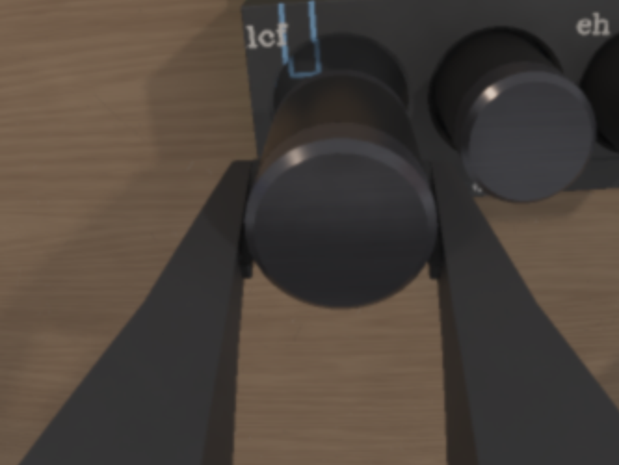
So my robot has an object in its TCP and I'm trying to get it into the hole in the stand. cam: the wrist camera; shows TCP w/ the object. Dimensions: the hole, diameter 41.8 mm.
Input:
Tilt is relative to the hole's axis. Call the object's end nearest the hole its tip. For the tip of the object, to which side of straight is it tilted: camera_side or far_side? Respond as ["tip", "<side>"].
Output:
["tip", "far_side"]

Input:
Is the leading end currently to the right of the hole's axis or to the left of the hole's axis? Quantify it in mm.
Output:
0 mm
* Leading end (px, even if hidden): (341, 135)
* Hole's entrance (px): (341, 103)
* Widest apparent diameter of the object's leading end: 124 px
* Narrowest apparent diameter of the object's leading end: 116 px
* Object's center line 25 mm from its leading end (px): (341, 170)
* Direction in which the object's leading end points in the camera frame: [0.00, -0.42, 0.91]
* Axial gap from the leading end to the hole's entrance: 26 mm
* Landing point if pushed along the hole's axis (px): (340, 103)
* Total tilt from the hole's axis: 2°
